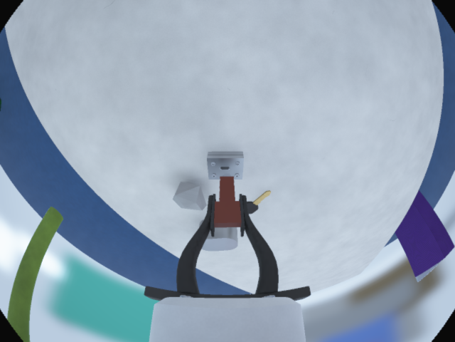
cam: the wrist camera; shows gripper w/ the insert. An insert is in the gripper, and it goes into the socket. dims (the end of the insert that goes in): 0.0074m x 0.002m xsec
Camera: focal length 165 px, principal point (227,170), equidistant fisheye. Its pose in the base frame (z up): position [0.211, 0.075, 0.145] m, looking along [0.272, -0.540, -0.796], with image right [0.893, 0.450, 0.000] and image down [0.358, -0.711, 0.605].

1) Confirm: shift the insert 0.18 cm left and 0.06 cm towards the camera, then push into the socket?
Yes. It's already straight, so go ahead.

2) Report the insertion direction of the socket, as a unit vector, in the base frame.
[0.00, 0.00, -1.00]

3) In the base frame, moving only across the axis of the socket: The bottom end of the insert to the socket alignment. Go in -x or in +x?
-x

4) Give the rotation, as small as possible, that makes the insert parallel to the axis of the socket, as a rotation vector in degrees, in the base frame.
[-1, -1, 0]

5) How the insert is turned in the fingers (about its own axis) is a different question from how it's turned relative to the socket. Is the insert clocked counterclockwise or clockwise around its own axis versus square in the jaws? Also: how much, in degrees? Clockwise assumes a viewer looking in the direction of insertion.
Unclear from this view: somewhere between 21° clockwise and 15° counterclockwise. A closer look or another angle would help.

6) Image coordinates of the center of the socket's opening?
(224,168)

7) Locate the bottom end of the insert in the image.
(226,174)

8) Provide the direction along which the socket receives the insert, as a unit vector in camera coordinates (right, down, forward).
[0.00, -0.60, 0.80]

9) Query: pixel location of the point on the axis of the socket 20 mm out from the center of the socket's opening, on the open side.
(224,182)

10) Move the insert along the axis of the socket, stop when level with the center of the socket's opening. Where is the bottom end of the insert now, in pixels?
(226,168)

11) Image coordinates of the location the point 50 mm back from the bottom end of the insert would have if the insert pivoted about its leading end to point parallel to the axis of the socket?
(226,221)
